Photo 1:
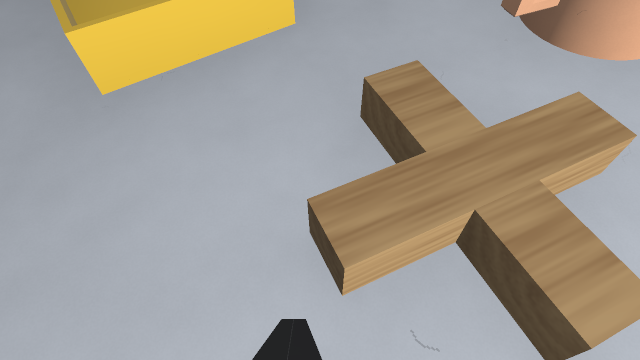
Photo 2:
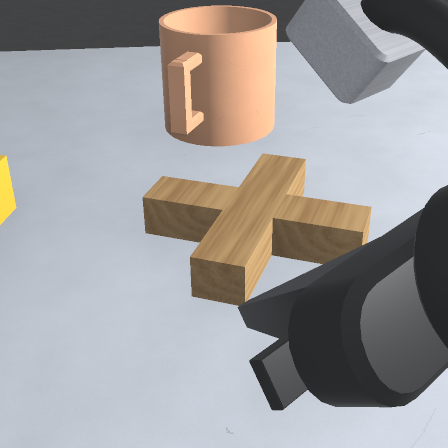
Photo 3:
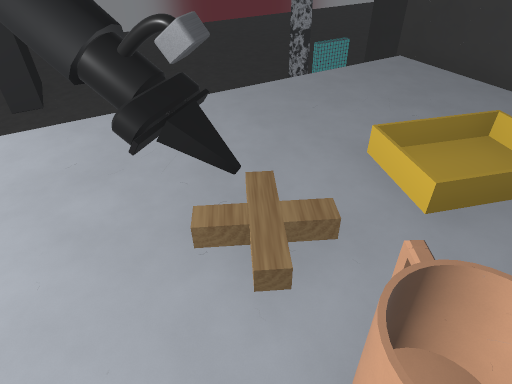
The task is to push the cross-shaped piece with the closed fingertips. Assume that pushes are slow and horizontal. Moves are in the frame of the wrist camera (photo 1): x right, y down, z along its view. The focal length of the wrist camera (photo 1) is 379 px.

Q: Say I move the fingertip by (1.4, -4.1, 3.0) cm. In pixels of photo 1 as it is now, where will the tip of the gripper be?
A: (337, 192)

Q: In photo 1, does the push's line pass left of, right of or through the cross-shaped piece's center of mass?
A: Left of it

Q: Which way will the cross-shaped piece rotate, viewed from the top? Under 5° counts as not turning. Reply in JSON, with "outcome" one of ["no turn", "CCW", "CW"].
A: {"outcome": "CW"}

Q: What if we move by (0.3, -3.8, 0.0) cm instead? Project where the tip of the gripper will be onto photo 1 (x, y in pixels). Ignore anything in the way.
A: (305, 204)

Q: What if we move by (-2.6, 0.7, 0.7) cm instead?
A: (214, 343)
